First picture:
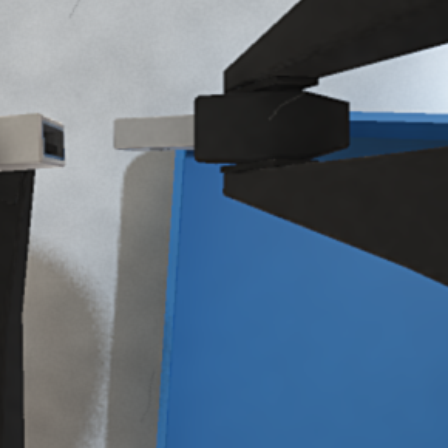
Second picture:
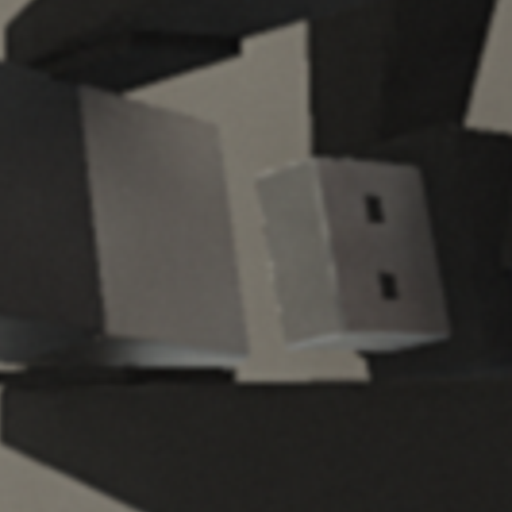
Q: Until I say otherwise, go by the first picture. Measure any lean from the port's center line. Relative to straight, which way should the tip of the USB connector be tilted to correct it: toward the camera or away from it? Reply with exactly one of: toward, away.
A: toward
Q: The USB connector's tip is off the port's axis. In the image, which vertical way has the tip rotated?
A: Up
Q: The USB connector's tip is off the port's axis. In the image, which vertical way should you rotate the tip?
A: Down
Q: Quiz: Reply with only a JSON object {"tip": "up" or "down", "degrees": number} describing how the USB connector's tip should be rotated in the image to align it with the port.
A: {"tip": "down", "degrees": 2}
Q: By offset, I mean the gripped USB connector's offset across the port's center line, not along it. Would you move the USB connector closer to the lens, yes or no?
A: No
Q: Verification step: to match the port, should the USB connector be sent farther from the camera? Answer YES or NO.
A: YES
